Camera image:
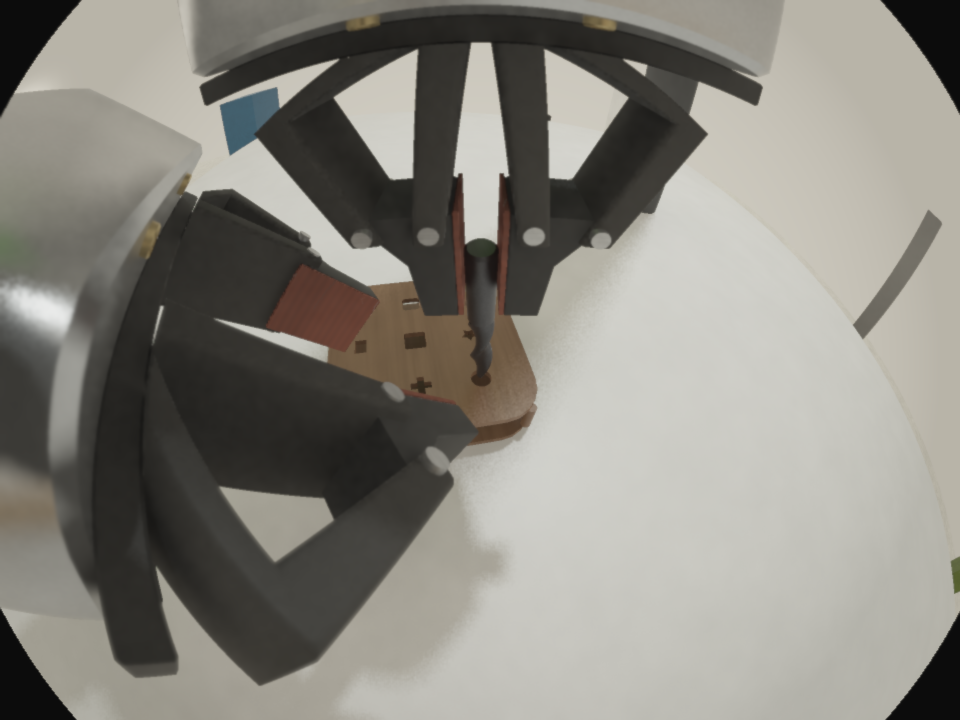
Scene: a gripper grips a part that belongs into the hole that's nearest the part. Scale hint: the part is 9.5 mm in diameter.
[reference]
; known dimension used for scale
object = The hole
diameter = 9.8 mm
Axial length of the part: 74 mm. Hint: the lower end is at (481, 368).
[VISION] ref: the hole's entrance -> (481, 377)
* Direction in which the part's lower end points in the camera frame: [0.00, 0.45, 0.90]
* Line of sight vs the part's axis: 25.6 degrees
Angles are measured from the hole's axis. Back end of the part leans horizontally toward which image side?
Left
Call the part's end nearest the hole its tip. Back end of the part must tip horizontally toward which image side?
Right
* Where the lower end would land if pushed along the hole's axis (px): (479, 377)
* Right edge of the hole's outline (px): (491, 379)
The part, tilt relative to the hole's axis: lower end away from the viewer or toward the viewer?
Away
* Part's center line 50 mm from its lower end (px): (481, 301)
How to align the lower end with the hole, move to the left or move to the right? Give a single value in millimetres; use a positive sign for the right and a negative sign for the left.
0.7
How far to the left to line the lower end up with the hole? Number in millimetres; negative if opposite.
-0.7
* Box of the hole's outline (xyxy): [470, 369, 491, 386]
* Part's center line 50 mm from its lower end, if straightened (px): (494, 279)
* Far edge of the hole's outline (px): (482, 369)
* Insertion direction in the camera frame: [-0.09, 0.62, 0.78]
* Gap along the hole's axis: 6.9 mm
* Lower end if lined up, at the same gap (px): (482, 369)
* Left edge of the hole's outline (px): (470, 376)
